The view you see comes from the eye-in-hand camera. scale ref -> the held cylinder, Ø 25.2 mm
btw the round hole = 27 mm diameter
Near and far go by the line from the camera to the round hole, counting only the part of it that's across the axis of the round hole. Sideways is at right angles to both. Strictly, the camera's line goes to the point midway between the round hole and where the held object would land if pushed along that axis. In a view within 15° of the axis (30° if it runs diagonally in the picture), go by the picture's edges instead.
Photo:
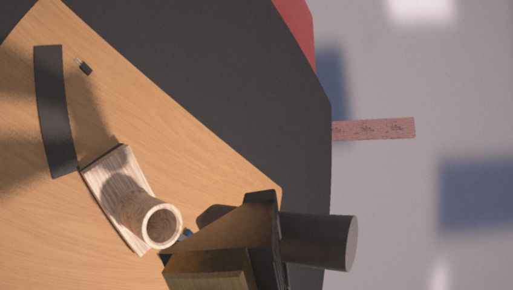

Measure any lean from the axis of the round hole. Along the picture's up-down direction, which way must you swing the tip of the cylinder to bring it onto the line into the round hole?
Upward
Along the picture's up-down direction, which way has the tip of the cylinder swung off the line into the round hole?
Downward
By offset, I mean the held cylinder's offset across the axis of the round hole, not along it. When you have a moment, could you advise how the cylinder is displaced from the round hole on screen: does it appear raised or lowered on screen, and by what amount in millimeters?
Raised, 15 mm
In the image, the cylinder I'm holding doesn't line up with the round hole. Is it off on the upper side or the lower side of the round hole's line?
upper
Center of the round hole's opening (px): (163, 226)
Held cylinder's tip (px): (199, 220)
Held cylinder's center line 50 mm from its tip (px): (265, 233)
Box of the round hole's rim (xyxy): [147, 209, 177, 243]
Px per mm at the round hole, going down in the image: 1.3
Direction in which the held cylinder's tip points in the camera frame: [-0.83, 0.06, 0.56]
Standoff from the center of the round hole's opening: 32 mm
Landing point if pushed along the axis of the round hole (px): (171, 209)
